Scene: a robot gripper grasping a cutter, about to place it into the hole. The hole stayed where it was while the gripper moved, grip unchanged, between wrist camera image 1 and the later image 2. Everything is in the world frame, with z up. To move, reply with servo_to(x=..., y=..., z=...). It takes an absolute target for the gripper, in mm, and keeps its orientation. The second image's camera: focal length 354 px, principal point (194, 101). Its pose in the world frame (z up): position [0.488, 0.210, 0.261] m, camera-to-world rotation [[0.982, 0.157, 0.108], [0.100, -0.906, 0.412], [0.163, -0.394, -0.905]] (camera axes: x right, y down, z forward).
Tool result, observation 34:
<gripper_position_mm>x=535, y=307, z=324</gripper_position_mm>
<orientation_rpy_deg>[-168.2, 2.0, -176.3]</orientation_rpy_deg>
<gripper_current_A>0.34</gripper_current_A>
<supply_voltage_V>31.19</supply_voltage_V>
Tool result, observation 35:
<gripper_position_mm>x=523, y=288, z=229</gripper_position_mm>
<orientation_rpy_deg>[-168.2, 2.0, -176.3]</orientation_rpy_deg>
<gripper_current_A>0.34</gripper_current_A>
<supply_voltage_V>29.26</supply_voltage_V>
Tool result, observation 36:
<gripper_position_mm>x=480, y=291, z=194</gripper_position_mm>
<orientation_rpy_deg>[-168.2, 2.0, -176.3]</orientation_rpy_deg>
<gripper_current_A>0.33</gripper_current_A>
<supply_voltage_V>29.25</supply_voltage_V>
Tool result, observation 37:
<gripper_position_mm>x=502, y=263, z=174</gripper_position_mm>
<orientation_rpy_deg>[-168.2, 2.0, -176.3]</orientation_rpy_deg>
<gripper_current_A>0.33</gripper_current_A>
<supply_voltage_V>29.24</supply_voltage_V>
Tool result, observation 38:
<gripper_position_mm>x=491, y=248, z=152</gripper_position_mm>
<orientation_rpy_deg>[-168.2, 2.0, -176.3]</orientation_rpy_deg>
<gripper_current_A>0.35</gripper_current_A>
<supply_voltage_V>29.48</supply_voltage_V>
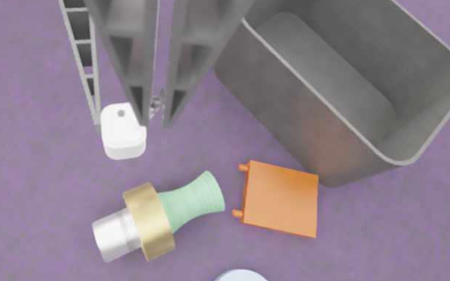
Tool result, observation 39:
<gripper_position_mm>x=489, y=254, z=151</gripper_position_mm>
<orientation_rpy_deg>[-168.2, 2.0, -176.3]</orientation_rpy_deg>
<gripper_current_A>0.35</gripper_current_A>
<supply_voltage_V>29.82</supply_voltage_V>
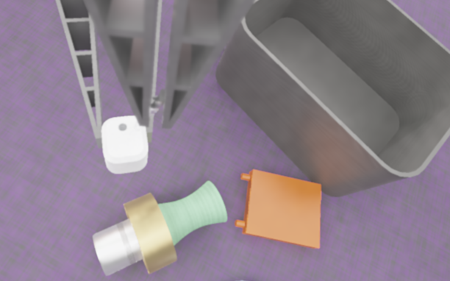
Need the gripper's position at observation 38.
x=491, y=248, z=152

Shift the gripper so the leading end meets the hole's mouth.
servo_to(x=482, y=253, z=150)
